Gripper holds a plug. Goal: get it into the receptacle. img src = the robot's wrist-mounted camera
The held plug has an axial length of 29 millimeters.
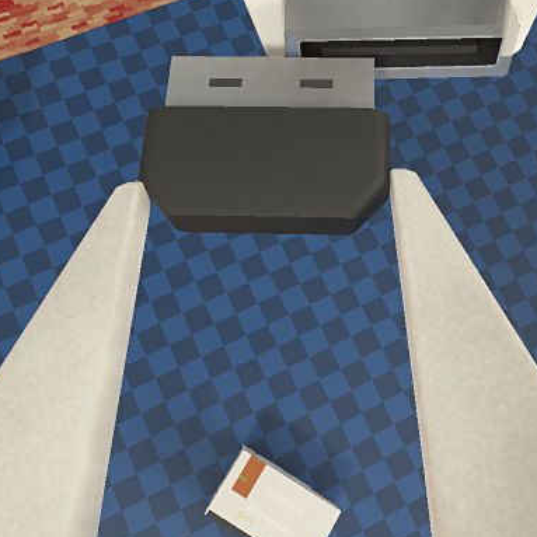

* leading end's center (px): (274, 65)
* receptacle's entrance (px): (400, 53)
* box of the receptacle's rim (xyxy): [299, 37, 502, 69]
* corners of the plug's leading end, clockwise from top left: (171, 55), (374, 57), (373, 74), (179, 72)
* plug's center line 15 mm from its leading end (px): (269, 143)
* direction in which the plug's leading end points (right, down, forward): [0.02, -0.93, 0.35]
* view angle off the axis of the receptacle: 40°
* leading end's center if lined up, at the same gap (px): (401, 62)
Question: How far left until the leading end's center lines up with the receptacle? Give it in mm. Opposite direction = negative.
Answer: -22.0
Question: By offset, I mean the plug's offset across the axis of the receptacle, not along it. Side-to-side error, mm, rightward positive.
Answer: -22.0 mm
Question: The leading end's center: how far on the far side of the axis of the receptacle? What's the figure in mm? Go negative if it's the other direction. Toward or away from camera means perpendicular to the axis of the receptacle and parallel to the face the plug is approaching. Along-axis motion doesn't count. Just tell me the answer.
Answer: -1.5
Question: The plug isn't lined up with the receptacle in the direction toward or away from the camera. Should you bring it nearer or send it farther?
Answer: Farther
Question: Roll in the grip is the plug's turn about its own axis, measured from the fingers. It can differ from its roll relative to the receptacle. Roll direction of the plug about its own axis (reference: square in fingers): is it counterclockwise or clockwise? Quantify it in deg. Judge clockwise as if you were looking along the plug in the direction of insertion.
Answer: 1° counterclockwise
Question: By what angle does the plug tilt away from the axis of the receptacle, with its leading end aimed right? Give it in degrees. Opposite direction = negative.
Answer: 5
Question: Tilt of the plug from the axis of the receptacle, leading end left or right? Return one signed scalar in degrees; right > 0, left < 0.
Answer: 5
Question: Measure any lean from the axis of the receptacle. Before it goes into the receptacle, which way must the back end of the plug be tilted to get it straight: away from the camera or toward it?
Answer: The back end must be tilted 16° toward the camera.
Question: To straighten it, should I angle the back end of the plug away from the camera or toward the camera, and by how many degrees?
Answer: Toward the camera, 16 degrees
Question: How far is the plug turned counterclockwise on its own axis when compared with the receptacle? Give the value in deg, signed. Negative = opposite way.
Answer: 2
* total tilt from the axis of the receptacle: 17°
